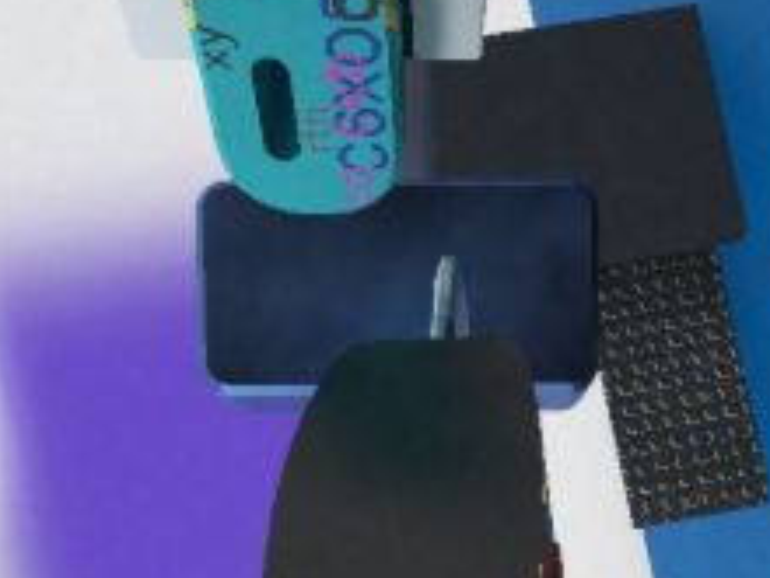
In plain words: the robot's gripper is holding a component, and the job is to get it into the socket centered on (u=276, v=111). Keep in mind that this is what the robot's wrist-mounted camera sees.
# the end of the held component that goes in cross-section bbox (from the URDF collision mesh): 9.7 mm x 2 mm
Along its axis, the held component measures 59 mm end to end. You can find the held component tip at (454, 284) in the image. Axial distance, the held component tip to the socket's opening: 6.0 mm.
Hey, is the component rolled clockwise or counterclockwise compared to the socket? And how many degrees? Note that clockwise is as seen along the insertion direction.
Counterclockwise, 8°

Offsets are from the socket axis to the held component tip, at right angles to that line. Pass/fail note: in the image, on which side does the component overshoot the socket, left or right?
Right

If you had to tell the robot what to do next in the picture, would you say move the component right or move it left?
I'd say move it left.

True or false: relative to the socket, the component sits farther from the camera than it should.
True

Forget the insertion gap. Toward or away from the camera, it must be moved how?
Toward the camera

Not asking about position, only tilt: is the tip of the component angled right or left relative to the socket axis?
Right

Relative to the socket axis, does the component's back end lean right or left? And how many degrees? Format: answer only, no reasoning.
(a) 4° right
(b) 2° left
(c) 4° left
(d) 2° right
c

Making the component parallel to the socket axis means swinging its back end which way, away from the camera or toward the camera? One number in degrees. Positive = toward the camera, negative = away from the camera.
-3

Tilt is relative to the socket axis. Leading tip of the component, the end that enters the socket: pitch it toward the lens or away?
Toward the lens

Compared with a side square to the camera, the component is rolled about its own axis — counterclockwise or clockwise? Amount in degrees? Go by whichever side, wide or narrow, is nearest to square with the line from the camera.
Counterclockwise, 12°
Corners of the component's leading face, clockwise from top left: (441, 256), (457, 255), (467, 311), (452, 312)
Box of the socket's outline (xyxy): [251, 58, 300, 160]
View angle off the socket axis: 43°
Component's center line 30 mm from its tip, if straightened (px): (456, 554)
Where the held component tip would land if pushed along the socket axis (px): (454, 237)
